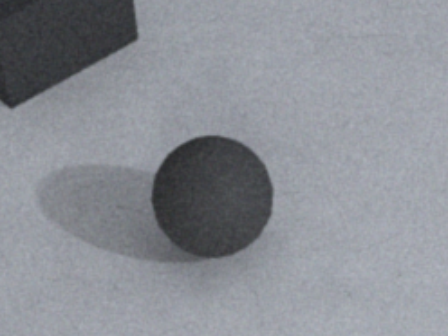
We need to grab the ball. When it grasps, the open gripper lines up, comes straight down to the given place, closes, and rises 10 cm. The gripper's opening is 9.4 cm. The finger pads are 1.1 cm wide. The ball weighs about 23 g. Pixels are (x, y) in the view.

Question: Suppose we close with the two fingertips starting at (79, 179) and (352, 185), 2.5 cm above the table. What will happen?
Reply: It's held firmly, and lifts cleanly.
